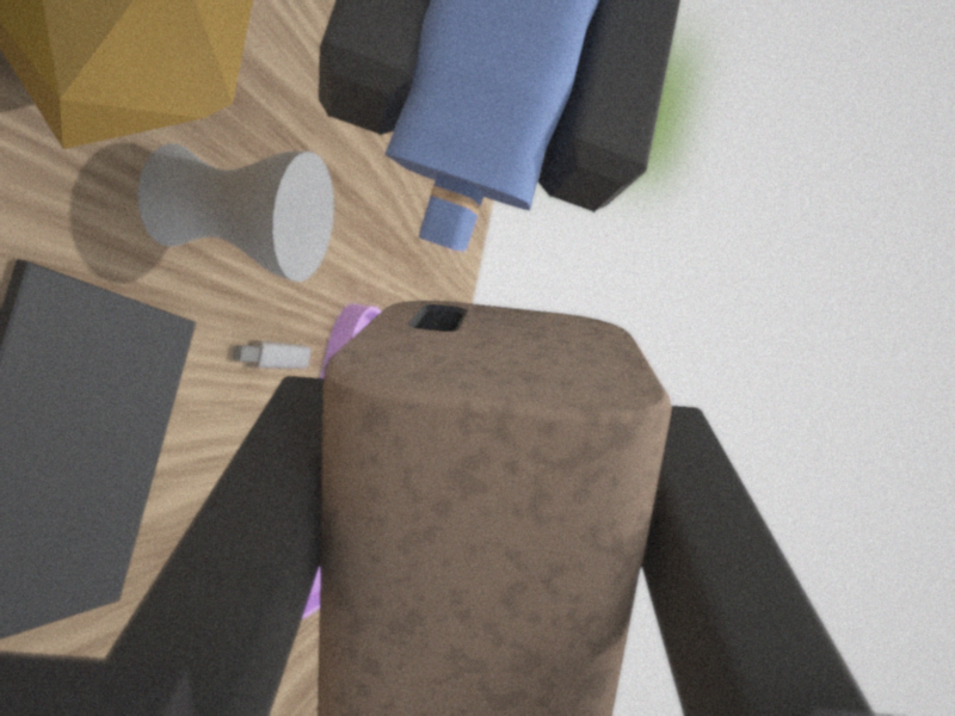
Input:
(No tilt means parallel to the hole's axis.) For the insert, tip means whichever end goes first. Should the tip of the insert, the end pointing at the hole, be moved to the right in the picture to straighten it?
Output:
Yes

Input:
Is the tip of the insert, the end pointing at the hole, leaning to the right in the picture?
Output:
No

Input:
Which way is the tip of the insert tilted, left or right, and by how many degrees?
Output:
Left, 14 degrees

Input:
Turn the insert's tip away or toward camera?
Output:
away

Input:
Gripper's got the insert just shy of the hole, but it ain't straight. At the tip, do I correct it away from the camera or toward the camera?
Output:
Away

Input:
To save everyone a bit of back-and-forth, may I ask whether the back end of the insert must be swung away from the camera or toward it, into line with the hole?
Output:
Toward

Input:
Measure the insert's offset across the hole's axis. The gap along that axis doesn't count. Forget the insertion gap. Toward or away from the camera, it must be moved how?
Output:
Away from the camera

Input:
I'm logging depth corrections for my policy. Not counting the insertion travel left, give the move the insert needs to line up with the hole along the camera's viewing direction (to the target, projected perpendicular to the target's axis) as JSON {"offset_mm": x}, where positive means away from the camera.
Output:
{"offset_mm": 1.5}
